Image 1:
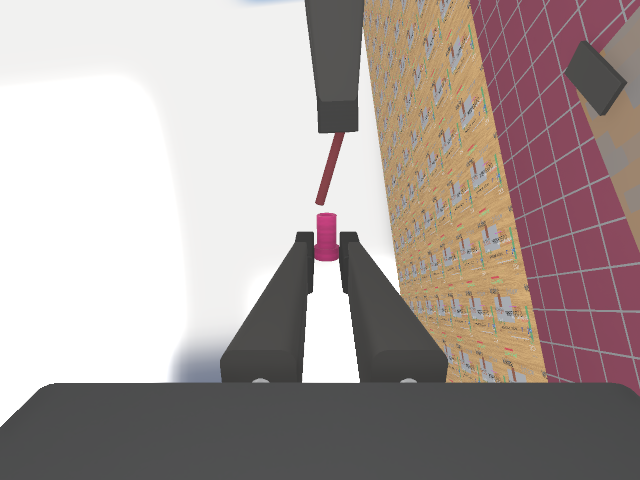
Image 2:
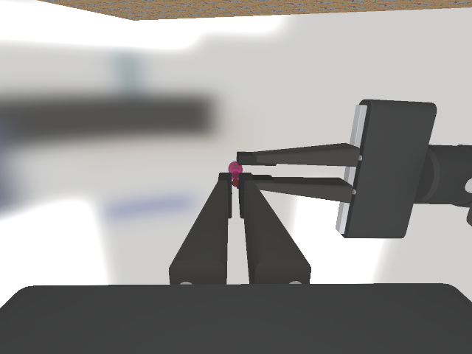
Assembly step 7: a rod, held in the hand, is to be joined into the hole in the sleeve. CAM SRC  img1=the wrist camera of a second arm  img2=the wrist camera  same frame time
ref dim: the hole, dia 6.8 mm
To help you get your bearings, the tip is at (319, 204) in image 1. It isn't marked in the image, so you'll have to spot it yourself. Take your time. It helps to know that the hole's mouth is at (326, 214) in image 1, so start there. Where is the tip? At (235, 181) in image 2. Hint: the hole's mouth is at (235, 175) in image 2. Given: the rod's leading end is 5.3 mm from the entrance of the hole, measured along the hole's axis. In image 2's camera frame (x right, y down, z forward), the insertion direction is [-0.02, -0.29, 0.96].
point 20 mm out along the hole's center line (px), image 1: (326, 176)
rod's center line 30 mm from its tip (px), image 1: (335, 148)
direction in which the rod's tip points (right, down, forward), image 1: [-0.28, 0.93, 0.23]
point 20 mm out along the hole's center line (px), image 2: (236, 182)
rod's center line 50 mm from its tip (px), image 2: (235, 183)
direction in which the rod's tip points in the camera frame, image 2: [0.00, 0.00, 1.00]
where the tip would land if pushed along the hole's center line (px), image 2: (235, 179)
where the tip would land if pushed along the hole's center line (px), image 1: (319, 214)

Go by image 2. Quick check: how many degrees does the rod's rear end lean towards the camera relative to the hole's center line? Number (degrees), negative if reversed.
16

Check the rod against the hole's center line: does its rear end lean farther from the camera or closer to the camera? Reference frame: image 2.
closer

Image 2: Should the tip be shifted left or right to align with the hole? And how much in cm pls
right, 0.04 cm

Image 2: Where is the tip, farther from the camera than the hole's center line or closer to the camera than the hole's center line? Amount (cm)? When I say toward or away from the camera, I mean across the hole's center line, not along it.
farther, 0.40 cm

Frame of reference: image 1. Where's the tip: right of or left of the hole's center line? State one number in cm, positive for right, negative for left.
-0.40

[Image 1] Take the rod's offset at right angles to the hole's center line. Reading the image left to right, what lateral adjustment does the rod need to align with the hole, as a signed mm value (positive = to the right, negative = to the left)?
+4.0 mm
